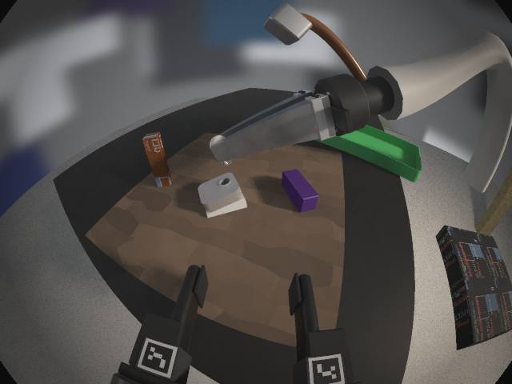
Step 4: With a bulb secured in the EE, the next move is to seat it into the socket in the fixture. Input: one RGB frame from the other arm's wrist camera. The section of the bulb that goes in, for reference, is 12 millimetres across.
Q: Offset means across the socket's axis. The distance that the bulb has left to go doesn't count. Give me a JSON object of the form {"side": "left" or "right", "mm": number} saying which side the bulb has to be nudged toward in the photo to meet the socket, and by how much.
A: {"side": "left", "mm": 10.4}
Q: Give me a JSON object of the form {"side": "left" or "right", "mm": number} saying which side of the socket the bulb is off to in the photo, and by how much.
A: {"side": "right", "mm": 10.4}
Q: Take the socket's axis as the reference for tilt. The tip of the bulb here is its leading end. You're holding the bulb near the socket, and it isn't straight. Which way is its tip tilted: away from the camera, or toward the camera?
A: away
